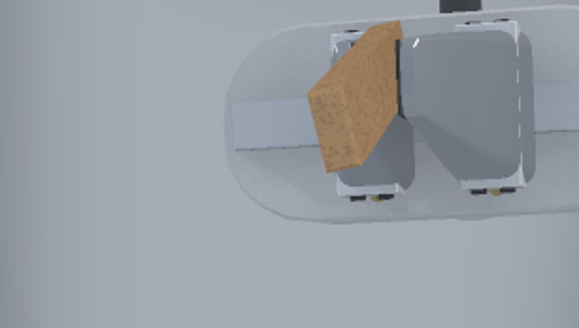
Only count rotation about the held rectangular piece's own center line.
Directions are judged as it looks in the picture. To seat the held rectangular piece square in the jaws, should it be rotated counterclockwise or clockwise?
Clockwise
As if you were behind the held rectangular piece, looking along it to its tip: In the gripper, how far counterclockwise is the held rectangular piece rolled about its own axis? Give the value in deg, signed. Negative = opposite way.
-9
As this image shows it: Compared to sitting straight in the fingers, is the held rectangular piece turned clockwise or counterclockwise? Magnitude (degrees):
9° counterclockwise
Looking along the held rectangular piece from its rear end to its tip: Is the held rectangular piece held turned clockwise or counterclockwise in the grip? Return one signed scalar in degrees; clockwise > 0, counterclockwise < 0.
9
